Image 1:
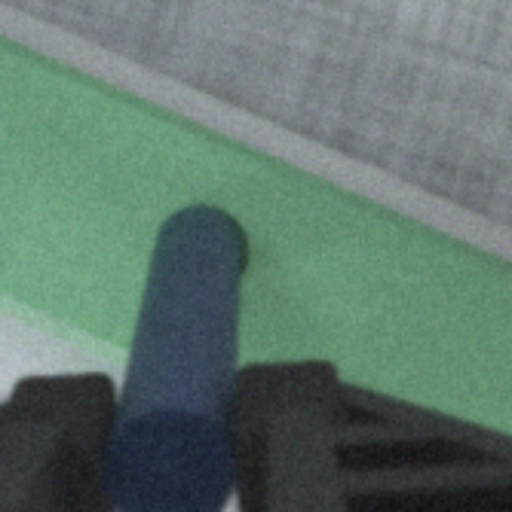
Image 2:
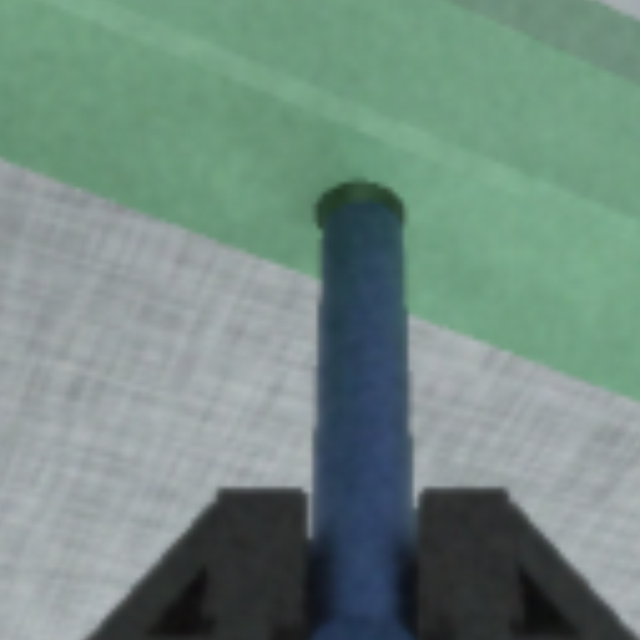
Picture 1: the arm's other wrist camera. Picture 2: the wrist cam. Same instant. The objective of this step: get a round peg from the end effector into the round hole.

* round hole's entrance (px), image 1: (201, 251)
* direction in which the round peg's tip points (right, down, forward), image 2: [0.00, -0.52, 0.86]
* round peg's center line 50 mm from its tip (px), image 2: (362, 532)
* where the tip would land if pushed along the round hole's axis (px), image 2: (363, 213)
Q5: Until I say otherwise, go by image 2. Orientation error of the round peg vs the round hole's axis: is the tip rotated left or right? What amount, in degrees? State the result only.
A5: left, 1 degree
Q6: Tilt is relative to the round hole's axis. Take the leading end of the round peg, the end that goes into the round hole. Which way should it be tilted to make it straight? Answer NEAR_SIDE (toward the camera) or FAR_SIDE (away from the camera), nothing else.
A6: NEAR_SIDE
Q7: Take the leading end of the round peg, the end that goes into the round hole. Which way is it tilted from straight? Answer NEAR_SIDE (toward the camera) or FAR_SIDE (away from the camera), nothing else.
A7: FAR_SIDE
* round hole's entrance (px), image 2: (360, 215)
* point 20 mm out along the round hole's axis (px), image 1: (197, 212)
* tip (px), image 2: (362, 239)
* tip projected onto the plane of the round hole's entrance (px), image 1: (198, 254)
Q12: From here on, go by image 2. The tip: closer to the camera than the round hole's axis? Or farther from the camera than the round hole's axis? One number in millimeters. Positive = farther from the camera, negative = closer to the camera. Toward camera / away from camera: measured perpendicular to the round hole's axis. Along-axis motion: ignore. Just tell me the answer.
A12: -0.3
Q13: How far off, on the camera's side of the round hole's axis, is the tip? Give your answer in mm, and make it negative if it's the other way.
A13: 0.3
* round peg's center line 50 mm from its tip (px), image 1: (178, 400)
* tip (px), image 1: (197, 248)
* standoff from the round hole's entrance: 3.4 mm
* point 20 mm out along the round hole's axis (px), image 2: (354, 378)
